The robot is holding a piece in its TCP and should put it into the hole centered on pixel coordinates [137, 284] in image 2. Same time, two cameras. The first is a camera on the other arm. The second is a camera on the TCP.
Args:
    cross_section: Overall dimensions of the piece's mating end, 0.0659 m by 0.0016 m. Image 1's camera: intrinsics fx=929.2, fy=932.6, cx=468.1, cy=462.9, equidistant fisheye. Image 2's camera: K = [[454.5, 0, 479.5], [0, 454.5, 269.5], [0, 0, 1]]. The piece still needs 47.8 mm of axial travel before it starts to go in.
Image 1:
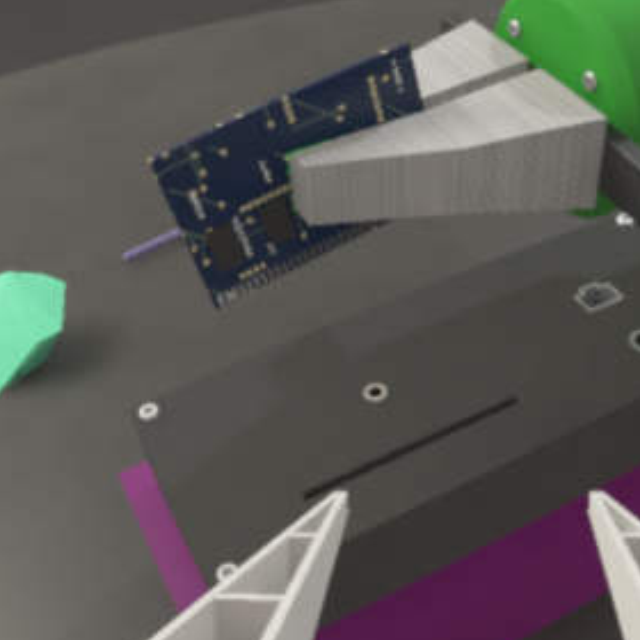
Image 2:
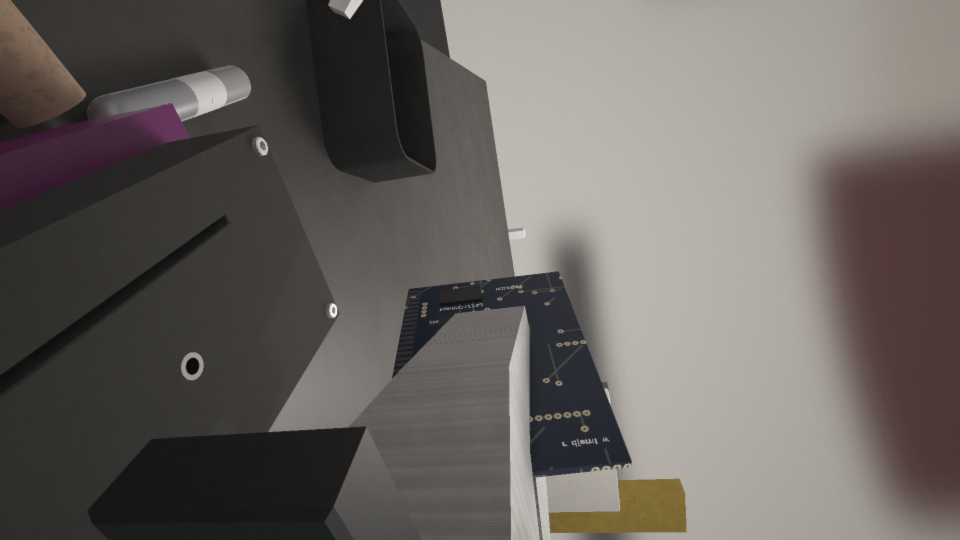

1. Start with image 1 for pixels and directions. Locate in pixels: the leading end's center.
(331, 249)
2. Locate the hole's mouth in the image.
(415, 445)
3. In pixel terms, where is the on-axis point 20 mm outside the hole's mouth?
(411, 394)
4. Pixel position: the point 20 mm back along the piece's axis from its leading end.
(310, 185)
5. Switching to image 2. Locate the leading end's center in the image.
(395, 364)
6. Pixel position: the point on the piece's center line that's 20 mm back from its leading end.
(479, 355)
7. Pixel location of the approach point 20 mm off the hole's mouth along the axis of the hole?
(219, 274)
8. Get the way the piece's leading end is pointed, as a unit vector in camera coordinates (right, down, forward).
[-0.99, 0.12, 0.02]
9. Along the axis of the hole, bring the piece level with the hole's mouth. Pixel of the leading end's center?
(219, 378)
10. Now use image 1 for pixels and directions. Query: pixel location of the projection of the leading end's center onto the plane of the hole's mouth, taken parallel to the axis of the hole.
(349, 380)
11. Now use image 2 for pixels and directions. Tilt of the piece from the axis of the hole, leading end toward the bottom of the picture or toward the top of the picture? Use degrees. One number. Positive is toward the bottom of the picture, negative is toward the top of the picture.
1
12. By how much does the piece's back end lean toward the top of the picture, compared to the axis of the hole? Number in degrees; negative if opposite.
1
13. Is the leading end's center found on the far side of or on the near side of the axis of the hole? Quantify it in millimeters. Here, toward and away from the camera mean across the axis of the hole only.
21.5 mm to the far side
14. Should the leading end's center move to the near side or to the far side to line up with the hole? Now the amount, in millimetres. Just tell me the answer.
21.5 mm to the near side
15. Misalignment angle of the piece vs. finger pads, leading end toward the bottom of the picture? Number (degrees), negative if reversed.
-6
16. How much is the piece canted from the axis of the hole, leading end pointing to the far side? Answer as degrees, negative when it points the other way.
-9
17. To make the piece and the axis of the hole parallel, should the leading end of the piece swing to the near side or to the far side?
Far side
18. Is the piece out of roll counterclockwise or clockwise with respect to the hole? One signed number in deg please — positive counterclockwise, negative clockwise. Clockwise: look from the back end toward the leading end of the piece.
-1
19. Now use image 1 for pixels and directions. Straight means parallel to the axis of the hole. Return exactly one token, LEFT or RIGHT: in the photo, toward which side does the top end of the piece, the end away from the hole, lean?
LEFT
